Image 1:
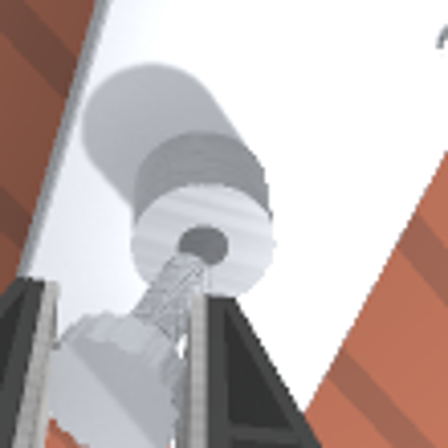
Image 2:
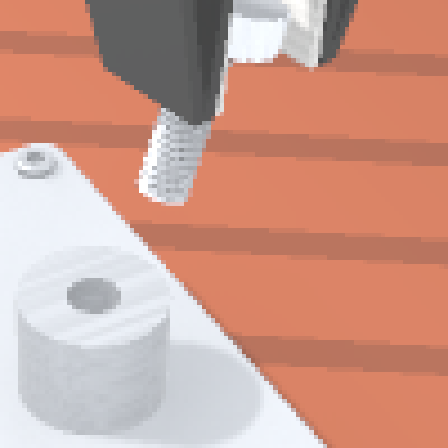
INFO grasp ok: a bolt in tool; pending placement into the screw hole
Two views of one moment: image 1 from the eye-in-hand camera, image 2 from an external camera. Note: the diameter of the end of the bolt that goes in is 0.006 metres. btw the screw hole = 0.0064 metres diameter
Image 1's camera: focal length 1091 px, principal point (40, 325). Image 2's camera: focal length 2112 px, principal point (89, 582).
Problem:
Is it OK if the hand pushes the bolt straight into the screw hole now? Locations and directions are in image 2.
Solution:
Not yet. Swing the bolt's back end 14 degrees left and 15 degrees towards the camera, pivoting on its leading end. Move the bolt 7.3 mm left and 3.5 mm away from the camera. Then push it straight in.
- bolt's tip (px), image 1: (189, 276)
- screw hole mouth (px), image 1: (202, 247)
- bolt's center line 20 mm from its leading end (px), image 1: (119, 381)
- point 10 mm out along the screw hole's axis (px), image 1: (205, 292)
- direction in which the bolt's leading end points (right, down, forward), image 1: [0.43, -0.54, 0.72]
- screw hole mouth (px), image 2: (93, 295)
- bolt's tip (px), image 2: (161, 192)
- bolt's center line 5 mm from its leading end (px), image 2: (175, 151)
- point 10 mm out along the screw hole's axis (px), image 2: (95, 227)
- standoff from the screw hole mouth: 17.9 mm
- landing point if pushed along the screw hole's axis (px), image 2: (155, 316)
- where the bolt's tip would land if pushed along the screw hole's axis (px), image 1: (186, 194)
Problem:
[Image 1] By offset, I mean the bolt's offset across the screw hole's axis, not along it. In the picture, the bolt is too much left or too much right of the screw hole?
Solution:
Too much left
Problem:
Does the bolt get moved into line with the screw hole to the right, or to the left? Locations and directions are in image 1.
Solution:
right
